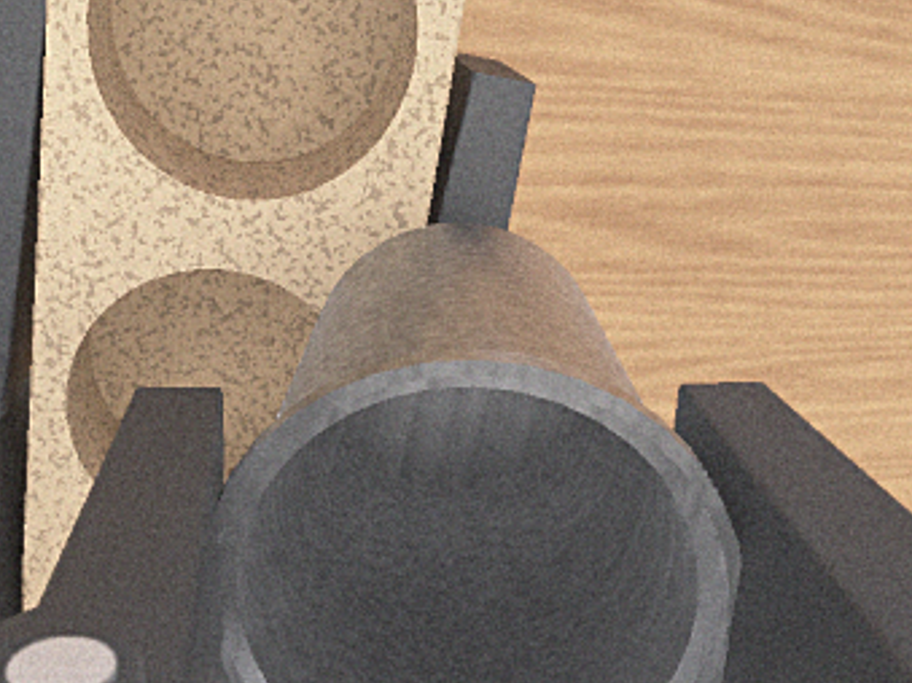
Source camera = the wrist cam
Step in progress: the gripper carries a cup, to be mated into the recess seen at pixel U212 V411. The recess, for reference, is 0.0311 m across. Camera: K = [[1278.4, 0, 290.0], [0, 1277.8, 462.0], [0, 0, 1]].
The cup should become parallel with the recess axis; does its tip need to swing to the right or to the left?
Left
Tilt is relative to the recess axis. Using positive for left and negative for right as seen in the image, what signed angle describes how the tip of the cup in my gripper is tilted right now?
-6°
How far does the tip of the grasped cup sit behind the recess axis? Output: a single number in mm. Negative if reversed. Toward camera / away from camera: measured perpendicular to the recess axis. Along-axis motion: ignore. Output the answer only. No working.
-5
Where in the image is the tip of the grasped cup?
[453, 362]
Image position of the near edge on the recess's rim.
[192, 269]
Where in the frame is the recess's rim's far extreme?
[230, 539]
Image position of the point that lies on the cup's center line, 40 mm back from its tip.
[461, 557]
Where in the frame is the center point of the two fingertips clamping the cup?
[444, 522]
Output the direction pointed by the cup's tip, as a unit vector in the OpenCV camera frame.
[0.10, -0.42, 0.90]
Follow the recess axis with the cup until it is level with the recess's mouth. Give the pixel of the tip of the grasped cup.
[446, 343]
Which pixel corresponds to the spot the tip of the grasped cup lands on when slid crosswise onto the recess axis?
[209, 432]
